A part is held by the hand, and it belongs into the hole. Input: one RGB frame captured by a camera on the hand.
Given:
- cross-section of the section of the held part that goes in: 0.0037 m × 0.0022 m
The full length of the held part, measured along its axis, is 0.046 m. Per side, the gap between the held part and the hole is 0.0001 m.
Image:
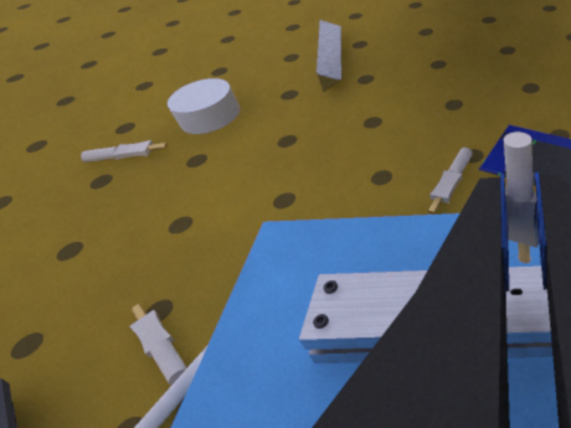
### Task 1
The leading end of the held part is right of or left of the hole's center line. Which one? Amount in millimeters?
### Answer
Right, 3.0 mm

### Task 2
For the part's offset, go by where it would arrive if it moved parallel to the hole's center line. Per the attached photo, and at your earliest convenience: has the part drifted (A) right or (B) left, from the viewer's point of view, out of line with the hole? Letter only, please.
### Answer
A

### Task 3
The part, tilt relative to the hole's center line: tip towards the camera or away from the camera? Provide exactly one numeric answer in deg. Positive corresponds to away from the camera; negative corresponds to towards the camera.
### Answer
-4
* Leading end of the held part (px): (524, 260)
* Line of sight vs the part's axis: 40°
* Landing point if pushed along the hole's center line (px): (525, 283)
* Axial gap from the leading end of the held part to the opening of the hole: 12.1 mm

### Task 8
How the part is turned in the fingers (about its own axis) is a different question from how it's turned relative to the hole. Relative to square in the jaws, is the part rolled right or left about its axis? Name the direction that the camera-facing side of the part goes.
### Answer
Left
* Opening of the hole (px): (516, 291)

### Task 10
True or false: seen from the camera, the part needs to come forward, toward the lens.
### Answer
True

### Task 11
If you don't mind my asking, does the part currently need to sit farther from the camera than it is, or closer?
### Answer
closer
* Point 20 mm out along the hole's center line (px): (514, 253)

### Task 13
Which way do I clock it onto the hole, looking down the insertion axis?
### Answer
Counterclockwise
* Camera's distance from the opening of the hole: 16.4 cm

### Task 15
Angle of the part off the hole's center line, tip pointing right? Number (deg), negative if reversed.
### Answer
+1

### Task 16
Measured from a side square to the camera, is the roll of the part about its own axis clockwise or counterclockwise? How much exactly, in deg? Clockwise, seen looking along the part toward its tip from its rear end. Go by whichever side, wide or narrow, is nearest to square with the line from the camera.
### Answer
Can't tell exactly from this view: somewhere between 34° clockwise and 5° clockwise. A closer look or another angle would help.
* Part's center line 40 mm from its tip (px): (518, 157)
